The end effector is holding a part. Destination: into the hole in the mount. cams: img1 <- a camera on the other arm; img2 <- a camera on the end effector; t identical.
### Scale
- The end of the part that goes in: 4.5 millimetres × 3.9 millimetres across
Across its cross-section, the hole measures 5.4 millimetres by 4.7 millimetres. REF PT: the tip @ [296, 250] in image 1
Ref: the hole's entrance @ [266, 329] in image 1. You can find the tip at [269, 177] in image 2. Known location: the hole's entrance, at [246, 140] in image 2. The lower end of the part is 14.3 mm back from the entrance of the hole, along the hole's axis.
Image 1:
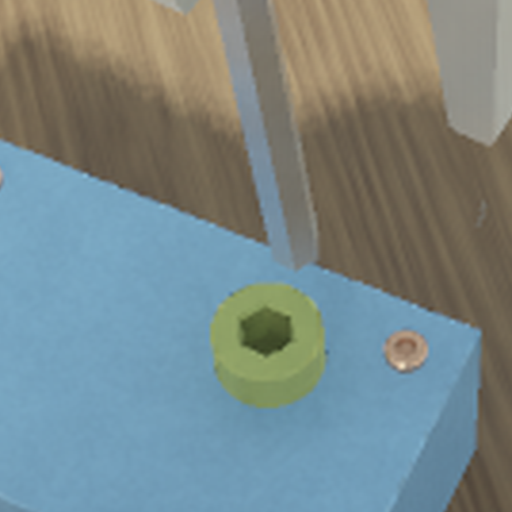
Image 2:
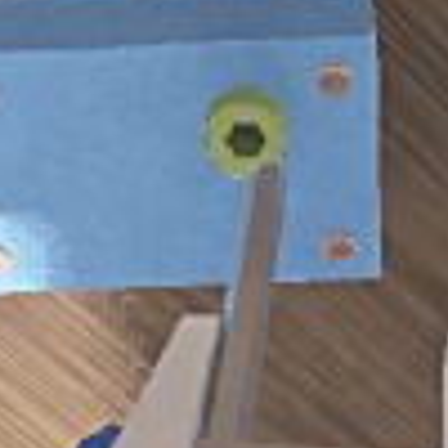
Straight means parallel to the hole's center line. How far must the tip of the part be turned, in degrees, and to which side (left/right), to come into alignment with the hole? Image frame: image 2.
3 degrees, left
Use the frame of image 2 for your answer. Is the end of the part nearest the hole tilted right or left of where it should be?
right
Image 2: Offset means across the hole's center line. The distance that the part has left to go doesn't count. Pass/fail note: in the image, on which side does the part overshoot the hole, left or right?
Right
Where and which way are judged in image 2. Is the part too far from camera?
No
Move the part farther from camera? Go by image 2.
Yes
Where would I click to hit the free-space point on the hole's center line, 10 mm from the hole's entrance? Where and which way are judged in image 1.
[259, 272]
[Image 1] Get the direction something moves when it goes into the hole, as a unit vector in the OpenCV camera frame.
[0.04, 0.52, 0.85]
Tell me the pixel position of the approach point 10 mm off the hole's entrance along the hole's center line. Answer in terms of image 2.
[243, 172]
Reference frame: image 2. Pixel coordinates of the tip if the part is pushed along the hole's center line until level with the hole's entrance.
[272, 132]
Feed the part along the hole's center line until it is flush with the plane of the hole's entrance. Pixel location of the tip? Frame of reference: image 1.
[303, 333]
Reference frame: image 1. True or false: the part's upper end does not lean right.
true
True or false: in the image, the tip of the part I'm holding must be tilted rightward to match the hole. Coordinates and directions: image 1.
False
